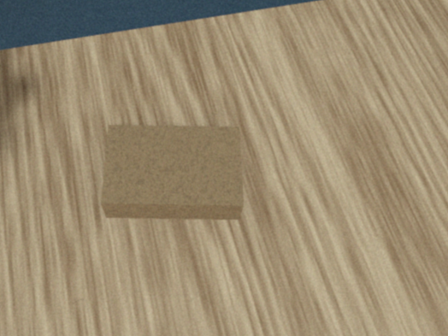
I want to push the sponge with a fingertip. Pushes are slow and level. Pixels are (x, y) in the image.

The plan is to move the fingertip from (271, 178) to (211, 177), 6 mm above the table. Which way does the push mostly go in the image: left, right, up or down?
left

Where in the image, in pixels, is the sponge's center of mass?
(173, 172)

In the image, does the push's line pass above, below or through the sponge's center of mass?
Through it

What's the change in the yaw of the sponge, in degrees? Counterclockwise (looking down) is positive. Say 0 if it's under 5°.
0
